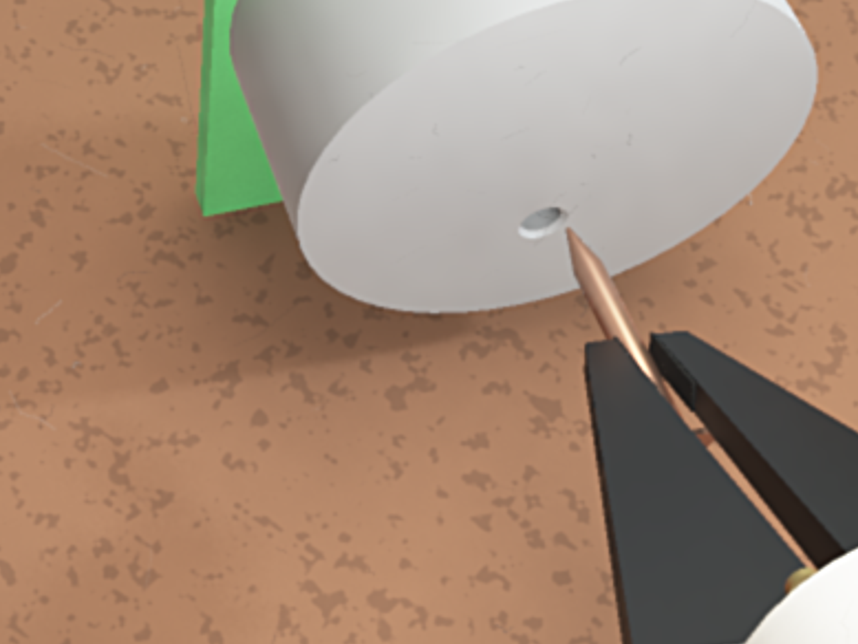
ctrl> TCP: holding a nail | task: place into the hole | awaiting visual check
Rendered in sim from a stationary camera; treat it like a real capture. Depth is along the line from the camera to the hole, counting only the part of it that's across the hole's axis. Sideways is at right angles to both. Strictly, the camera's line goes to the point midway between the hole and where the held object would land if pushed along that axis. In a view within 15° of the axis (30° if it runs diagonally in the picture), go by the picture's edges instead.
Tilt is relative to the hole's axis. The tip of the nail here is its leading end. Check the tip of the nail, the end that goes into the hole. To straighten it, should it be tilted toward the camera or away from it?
Away from it
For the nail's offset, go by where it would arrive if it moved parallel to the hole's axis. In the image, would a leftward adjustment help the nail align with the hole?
Yes
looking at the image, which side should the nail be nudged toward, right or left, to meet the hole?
left
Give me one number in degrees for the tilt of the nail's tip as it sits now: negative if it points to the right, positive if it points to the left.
+2°
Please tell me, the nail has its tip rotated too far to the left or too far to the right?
Too far to the left.
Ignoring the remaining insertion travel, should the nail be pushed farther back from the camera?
Yes.
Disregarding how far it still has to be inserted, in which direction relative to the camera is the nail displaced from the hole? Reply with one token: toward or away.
toward
